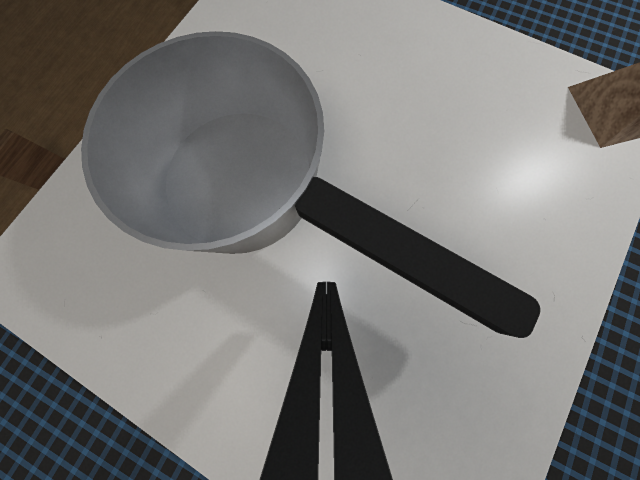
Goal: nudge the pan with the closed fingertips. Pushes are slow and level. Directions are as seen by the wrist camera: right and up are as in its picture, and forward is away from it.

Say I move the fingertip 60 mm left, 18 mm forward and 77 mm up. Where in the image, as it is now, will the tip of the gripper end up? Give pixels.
(231, 160)

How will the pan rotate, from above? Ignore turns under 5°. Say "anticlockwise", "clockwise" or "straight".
straight
